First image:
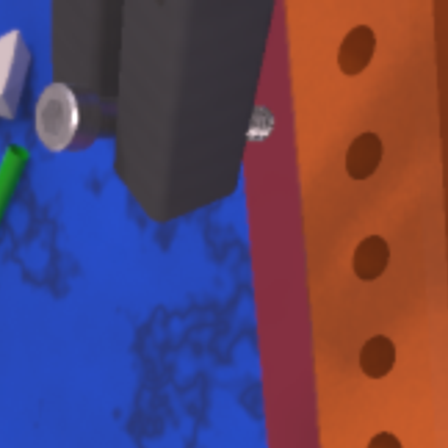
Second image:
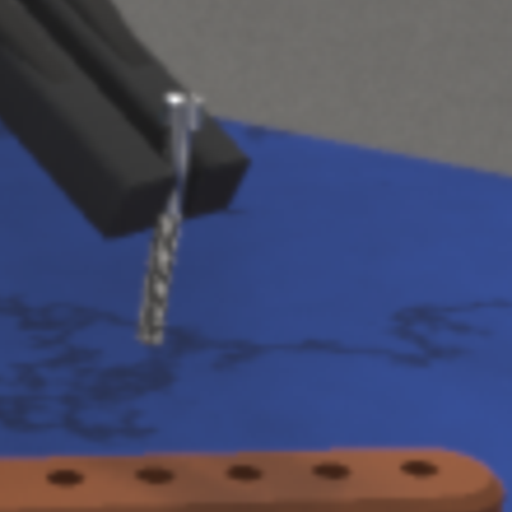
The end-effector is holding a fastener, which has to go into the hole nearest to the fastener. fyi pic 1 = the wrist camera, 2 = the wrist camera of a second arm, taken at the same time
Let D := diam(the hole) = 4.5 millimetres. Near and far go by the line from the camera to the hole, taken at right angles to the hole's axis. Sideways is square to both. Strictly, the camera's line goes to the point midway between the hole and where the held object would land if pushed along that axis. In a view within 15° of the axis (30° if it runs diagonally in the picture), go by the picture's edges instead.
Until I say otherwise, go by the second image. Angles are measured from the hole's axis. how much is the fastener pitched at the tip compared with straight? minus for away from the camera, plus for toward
+5°

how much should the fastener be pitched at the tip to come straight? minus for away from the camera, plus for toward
-5°

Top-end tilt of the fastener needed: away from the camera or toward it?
The top end needs tilting 5° toward the camera.

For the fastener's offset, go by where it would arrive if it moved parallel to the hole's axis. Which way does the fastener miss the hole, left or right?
left

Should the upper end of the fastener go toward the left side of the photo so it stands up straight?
Yes

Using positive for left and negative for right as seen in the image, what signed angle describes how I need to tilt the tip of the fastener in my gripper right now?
-6°

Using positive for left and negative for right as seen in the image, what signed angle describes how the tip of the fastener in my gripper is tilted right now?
6°
